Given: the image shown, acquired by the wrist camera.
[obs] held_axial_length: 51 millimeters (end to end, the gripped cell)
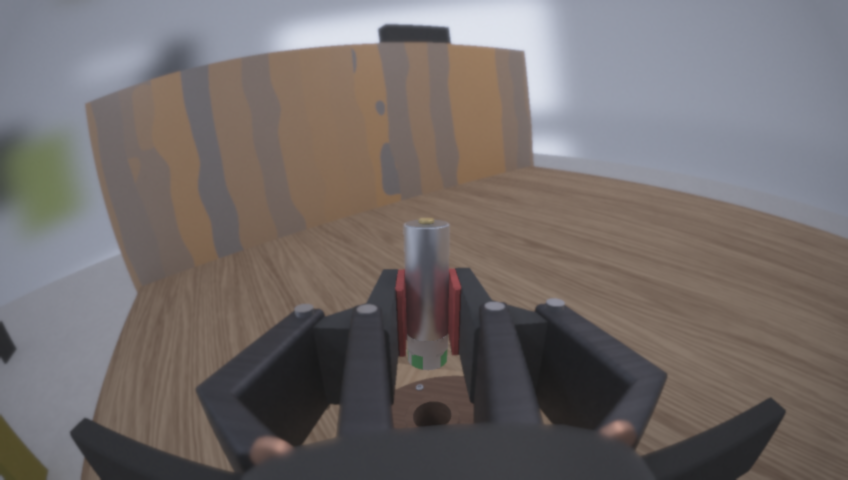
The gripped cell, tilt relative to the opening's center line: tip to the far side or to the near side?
Near side

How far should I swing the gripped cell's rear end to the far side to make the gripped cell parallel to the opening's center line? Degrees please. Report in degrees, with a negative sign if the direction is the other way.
-8

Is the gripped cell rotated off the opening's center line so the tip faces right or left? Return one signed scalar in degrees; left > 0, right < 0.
7

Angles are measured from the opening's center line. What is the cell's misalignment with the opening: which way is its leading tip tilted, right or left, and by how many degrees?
Left, 7 degrees
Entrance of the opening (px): (432, 415)
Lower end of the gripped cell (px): (427, 359)
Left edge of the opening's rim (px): (412, 418)
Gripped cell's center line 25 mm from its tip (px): (427, 297)
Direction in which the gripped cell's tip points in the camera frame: [0.02, 0.97, 0.25]
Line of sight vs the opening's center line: 38 deg
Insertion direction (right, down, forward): [0.12, 0.92, 0.38]
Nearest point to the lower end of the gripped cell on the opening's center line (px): (422, 360)
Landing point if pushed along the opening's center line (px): (436, 414)
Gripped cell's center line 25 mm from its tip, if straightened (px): (419, 302)
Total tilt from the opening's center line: 10 deg
